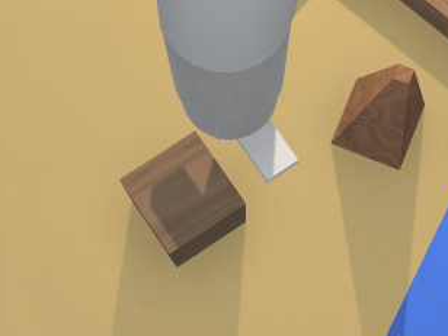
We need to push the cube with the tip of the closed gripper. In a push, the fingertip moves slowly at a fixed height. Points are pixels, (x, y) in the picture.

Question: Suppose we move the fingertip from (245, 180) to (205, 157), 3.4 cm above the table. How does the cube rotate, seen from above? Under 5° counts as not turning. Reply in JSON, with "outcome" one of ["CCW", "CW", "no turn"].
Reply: {"outcome": "CCW"}

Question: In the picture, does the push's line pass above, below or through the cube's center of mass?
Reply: Above it

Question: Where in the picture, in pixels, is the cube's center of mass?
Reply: (185, 202)

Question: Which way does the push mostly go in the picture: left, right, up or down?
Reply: left
